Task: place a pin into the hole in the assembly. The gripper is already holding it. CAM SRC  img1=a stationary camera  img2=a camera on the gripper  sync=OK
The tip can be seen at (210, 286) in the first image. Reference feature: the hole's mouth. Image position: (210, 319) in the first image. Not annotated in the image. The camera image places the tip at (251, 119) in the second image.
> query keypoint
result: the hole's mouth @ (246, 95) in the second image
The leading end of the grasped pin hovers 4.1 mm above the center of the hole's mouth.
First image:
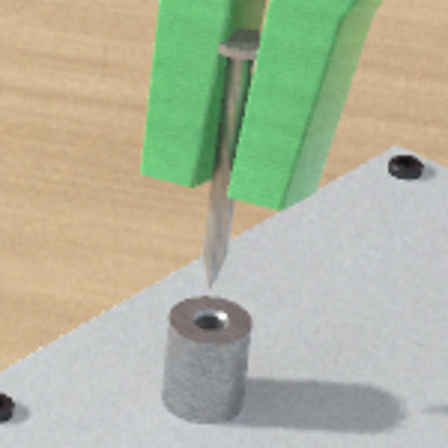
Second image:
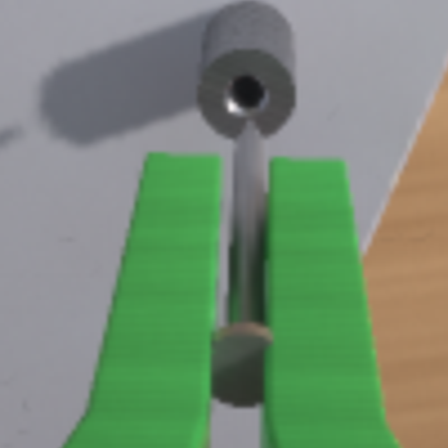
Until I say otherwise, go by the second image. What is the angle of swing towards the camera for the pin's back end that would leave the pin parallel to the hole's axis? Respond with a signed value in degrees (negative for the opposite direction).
6

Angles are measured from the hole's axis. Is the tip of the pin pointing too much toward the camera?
Yes
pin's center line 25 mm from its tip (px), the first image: (238, 77)
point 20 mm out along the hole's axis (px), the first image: (226, 164)
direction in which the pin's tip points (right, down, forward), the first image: [-0.05, 0.89, 0.45]
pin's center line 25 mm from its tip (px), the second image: (245, 324)
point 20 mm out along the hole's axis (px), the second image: (241, 217)
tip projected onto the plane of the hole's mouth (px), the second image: (251, 98)
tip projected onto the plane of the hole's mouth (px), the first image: (207, 317)
